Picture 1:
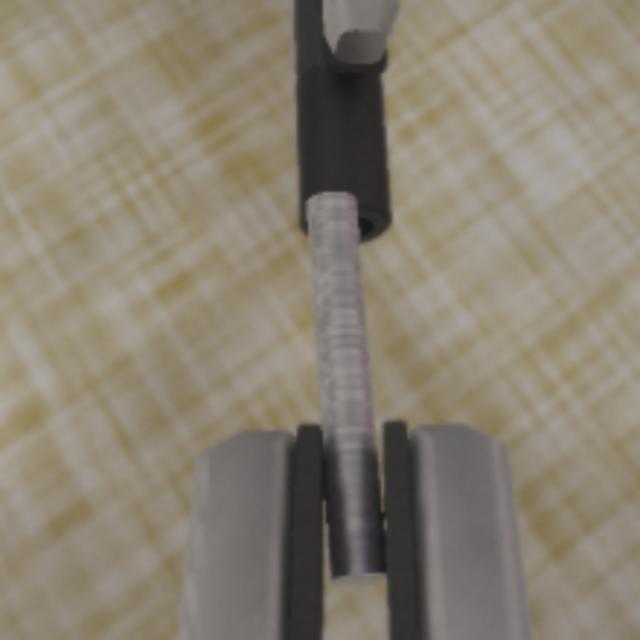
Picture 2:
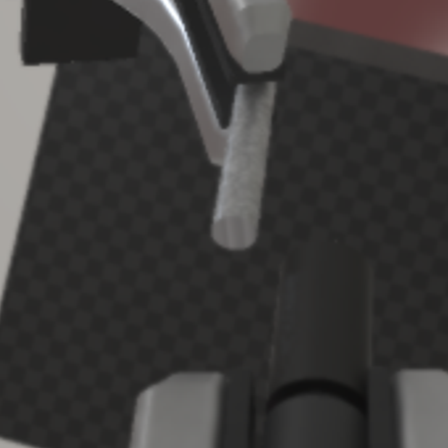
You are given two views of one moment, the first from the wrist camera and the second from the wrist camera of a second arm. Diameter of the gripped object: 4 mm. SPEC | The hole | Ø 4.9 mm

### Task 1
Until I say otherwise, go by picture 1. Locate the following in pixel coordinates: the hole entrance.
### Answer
[346, 228]
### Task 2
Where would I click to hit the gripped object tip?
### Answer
[331, 202]
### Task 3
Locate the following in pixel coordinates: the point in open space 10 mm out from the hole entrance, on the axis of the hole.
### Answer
[351, 341]
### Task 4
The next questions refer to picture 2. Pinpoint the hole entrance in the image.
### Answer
[326, 270]
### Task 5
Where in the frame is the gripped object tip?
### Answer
[234, 232]
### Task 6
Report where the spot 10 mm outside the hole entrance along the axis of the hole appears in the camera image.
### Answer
[331, 190]
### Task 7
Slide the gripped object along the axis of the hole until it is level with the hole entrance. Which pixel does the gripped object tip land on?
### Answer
[232, 246]
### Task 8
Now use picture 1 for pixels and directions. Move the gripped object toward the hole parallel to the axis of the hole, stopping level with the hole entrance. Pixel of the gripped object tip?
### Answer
[330, 184]
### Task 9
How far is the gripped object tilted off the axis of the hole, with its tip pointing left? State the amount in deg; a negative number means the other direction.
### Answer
2
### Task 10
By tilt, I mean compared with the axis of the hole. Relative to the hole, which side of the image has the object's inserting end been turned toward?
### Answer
Left
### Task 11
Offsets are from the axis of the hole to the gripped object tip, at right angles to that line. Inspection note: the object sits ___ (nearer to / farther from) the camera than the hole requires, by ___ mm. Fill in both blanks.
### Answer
Nearer to, 9 mm
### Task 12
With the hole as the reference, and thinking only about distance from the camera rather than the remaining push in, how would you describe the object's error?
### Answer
Closer to the camera than the target
